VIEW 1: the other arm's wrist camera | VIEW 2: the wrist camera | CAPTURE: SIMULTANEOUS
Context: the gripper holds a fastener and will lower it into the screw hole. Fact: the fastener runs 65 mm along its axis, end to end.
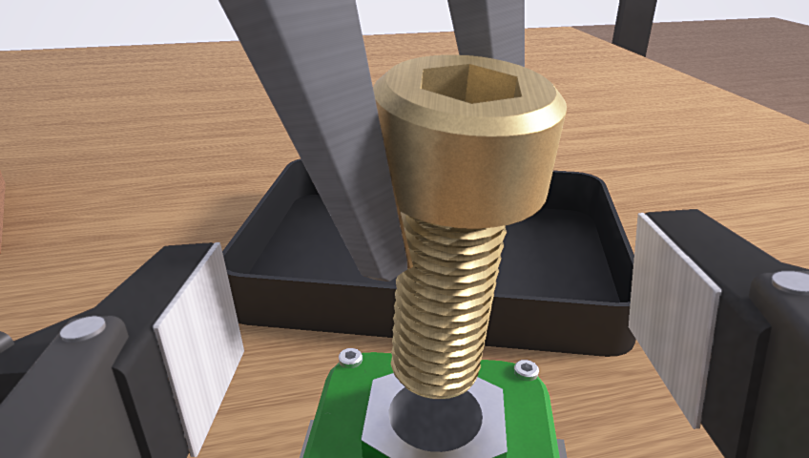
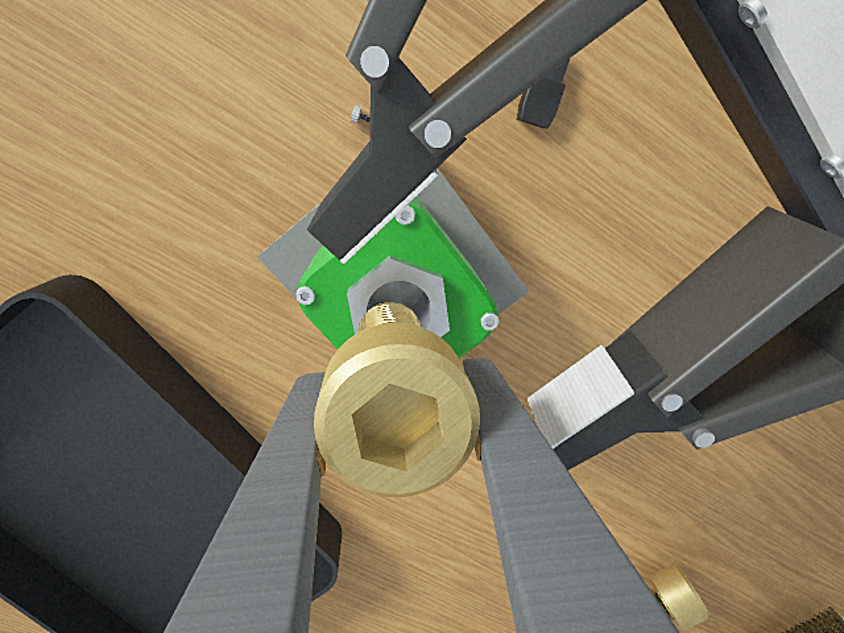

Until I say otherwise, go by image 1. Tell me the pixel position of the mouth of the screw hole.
[435, 413]
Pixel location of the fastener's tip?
[435, 365]
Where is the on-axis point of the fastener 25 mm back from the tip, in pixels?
[446, 278]
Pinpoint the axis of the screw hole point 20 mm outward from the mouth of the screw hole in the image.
[438, 344]
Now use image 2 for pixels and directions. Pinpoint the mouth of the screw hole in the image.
[399, 312]
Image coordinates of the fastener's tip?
[389, 332]
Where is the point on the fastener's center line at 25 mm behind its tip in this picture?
[392, 358]
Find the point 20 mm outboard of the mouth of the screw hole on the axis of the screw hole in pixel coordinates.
[400, 334]
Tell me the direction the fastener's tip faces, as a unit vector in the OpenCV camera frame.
[-0.08, -0.24, 0.97]
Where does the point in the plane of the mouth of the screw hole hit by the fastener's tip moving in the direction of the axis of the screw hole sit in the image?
[389, 321]
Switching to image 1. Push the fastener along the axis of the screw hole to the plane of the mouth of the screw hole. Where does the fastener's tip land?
[433, 398]
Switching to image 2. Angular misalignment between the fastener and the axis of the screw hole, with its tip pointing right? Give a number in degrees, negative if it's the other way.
-1
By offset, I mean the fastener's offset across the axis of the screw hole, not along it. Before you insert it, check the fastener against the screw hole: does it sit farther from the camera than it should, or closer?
Farther
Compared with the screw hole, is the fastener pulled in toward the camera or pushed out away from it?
Pushed out
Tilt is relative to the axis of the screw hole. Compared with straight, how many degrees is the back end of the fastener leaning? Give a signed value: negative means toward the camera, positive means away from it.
-5°
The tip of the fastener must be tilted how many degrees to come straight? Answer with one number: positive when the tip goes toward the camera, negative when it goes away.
+5°
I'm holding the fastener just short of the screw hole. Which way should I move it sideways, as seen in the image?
Right.
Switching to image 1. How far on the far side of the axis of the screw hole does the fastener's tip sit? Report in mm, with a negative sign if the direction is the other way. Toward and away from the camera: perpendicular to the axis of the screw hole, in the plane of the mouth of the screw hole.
4
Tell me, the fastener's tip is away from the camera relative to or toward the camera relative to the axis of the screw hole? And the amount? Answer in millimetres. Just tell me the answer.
4 mm away
